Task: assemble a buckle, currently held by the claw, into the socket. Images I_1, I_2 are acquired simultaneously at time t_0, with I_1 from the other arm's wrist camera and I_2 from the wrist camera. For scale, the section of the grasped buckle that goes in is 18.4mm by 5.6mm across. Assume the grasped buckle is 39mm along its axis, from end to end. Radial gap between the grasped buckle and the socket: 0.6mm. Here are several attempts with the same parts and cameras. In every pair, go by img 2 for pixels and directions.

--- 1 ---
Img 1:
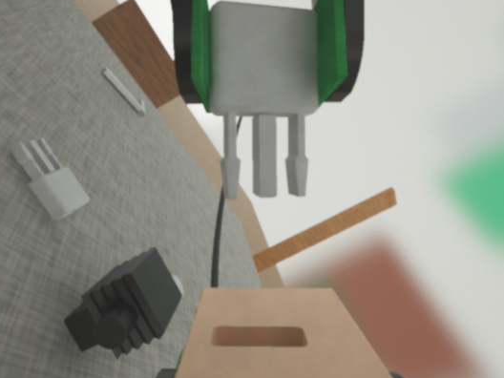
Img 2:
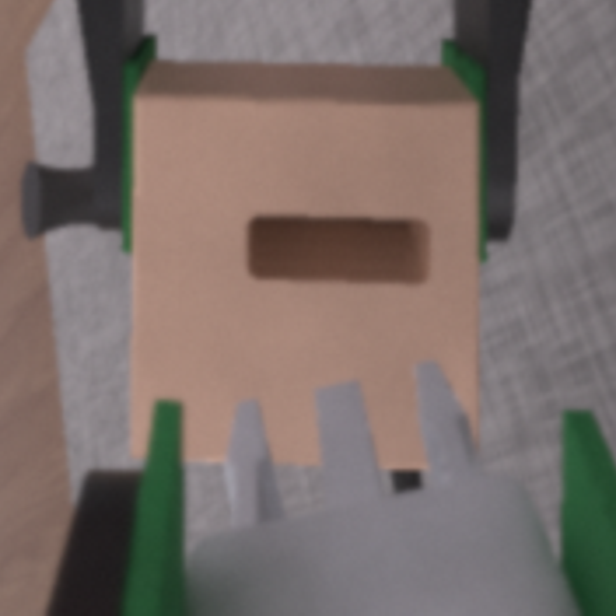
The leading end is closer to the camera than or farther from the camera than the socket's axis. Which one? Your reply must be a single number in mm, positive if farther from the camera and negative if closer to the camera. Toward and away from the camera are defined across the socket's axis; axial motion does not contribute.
+1.9
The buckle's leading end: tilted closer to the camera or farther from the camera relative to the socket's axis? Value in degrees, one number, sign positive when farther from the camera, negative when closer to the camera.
0
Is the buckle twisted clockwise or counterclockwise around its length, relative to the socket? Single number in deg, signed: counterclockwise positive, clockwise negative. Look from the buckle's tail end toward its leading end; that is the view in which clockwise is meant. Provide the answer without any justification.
+14
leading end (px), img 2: (344, 416)
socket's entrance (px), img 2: (338, 249)
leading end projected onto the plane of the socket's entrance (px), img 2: (323, 270)
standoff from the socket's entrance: 29.0 mm

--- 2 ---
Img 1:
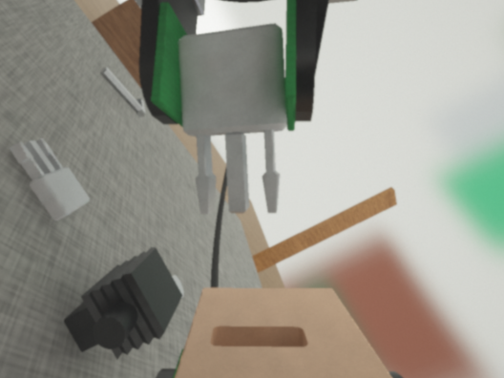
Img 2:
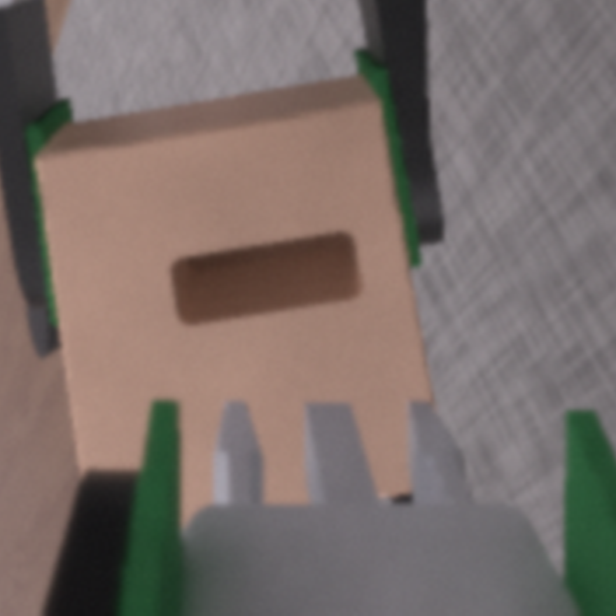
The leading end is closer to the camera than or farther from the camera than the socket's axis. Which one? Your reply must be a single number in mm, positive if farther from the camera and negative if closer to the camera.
+4.3
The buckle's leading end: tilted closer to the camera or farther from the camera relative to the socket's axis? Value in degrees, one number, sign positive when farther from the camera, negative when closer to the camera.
0
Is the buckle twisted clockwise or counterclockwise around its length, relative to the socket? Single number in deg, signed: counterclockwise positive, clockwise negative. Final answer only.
-10
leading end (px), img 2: (327, 437)
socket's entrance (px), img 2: (266, 278)
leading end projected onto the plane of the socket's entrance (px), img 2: (309, 318)
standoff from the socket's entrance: 25.5 mm
